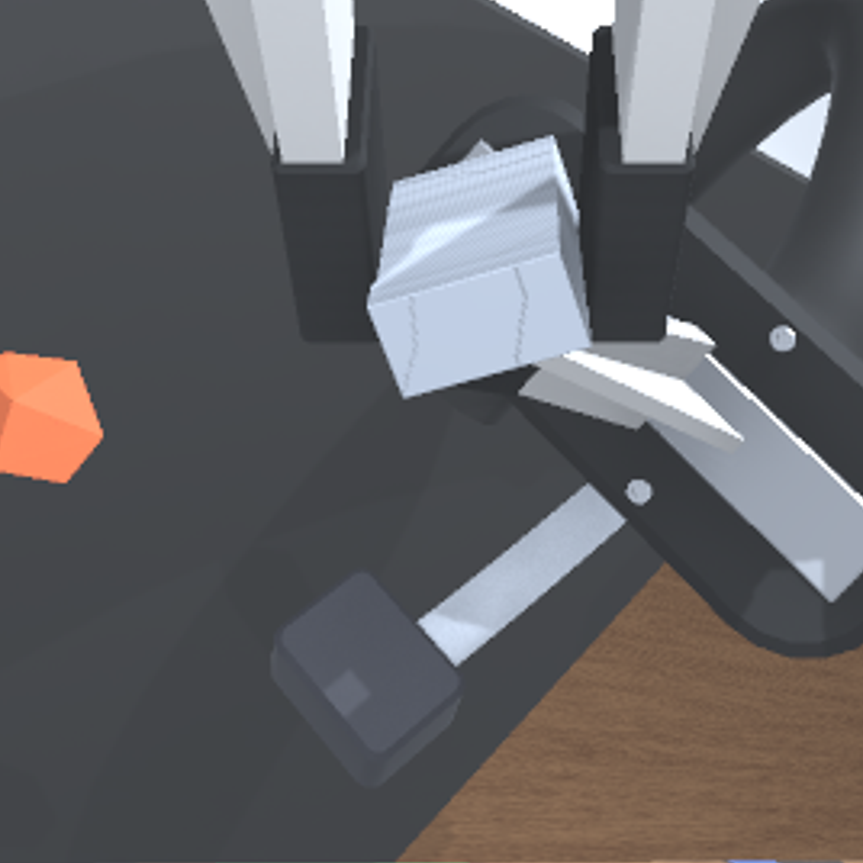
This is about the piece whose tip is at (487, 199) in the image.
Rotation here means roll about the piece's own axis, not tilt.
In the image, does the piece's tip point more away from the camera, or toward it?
away
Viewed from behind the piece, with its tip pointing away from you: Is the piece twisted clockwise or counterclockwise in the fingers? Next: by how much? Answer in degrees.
18 degrees counterclockwise
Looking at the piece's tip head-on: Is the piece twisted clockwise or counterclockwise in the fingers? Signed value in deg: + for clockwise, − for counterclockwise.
18
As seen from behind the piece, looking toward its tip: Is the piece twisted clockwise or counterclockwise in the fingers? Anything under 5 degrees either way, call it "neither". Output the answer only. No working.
counterclockwise
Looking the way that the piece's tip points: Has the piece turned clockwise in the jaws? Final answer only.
no
